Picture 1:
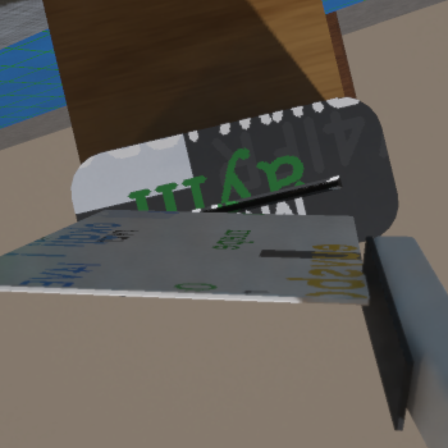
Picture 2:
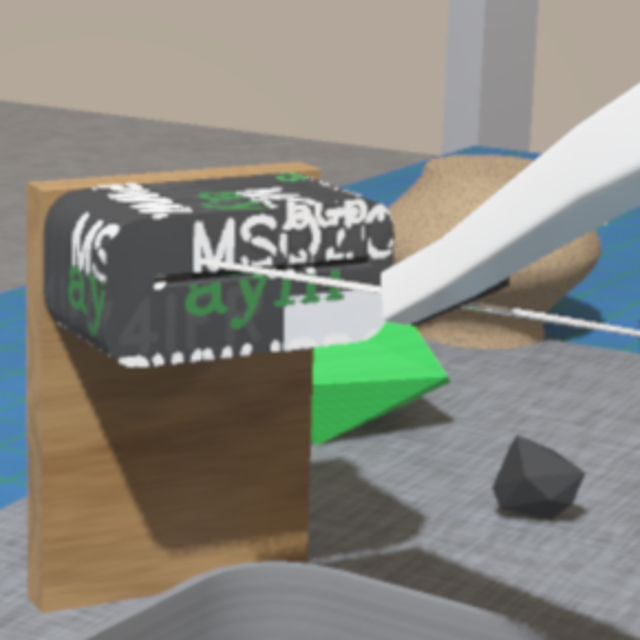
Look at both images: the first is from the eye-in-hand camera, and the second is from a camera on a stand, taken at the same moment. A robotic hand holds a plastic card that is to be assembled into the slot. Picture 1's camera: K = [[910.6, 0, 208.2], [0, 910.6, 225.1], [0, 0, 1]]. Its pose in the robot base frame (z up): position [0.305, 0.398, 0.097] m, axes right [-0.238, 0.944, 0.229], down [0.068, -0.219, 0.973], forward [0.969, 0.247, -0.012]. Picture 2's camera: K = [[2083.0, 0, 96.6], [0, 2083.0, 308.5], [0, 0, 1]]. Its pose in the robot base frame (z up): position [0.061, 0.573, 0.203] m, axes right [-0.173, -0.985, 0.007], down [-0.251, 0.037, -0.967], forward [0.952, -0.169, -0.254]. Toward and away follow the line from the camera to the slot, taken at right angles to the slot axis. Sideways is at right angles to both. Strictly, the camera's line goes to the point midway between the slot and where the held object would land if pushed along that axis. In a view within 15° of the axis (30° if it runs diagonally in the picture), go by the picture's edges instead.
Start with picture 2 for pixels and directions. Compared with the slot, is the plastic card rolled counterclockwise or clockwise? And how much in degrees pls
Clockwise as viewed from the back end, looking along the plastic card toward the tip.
14° clockwise

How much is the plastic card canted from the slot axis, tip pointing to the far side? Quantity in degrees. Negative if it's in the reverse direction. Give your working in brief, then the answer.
If it were straight, the plastic card would be seen about 32° from end-on
It's seen about 39° from end-on
Its back end leans 39 - 32 = 7° to the far side, so its tip points to the near side
=> -7

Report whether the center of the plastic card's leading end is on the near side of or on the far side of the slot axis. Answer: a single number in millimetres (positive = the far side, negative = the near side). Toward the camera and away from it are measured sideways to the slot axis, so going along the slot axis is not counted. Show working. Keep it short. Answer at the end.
Tip at (295, 277), slot at (265, 271)
Gap along the axis ≈ 13.7 mm
Pushed straight in, it lands at (266, 264)
Its miss has a component of 2.6 px to the near side
Scale that way ≈ 3.77 px/mm
Offset = 2.6 / 3.77 = 0.7 mm
=> -0.7

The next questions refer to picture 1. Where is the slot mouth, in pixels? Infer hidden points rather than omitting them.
(224, 209)

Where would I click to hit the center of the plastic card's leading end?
(227, 214)

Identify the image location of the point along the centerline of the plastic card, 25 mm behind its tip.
(212, 229)

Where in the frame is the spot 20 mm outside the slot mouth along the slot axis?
(226, 206)

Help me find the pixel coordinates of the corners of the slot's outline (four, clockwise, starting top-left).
(111, 232), (334, 179), (336, 186), (112, 239)

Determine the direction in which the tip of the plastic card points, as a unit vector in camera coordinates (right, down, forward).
[0.13, -0.13, 0.98]

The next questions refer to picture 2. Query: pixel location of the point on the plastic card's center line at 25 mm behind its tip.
(369, 289)

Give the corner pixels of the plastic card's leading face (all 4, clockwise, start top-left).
(204, 259), (381, 290), (380, 294), (203, 263)

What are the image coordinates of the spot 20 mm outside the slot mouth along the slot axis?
(308, 291)

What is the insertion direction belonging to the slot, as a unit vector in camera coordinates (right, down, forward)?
[-0.40, -0.24, 0.89]

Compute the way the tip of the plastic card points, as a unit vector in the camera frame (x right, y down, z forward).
[-0.55, -0.11, 0.83]

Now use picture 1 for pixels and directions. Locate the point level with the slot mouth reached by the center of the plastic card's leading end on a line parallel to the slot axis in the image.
(225, 216)

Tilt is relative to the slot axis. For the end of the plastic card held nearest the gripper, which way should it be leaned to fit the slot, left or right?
right

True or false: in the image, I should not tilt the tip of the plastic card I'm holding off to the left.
False
